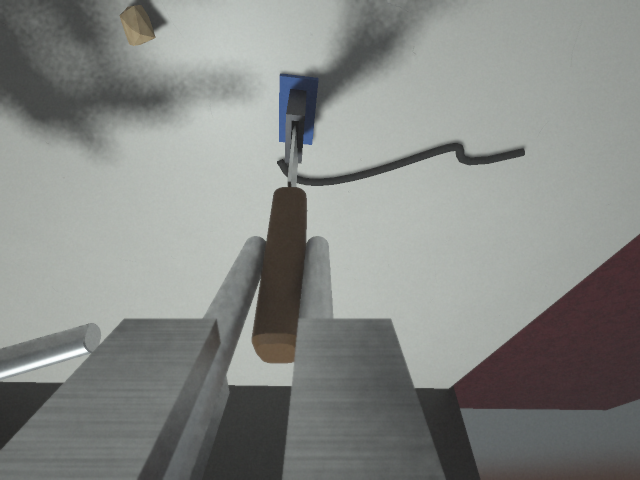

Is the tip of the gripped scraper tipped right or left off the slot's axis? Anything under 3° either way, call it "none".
none

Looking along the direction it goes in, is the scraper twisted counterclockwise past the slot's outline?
Yes.

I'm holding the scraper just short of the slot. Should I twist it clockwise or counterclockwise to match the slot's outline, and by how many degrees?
Clockwise, 6.2 degrees.

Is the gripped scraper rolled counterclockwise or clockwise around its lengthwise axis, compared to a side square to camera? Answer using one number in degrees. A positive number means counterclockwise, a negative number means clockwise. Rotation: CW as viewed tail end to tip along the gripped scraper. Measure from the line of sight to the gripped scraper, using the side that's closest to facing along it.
7.9

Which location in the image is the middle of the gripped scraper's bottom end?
[296, 140]

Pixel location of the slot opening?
[294, 140]

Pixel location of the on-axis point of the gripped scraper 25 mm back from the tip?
[293, 165]

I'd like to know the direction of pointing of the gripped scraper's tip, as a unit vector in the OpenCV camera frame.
[-0.01, -0.73, 0.68]

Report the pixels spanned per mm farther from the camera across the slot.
1.6

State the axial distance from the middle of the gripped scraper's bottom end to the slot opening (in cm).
0.08

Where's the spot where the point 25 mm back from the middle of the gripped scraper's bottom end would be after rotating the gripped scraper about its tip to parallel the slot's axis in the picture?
[293, 165]

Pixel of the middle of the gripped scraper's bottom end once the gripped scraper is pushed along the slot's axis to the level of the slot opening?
[296, 140]

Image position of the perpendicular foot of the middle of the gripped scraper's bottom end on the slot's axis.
[294, 141]
